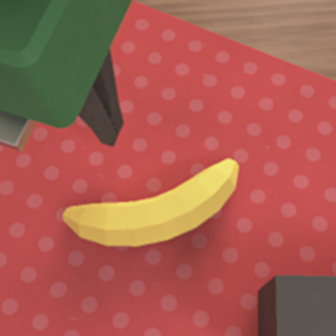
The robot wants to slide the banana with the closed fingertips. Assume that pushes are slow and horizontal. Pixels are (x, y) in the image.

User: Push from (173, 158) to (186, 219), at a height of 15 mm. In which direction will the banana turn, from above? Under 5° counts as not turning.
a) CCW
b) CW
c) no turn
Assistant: b
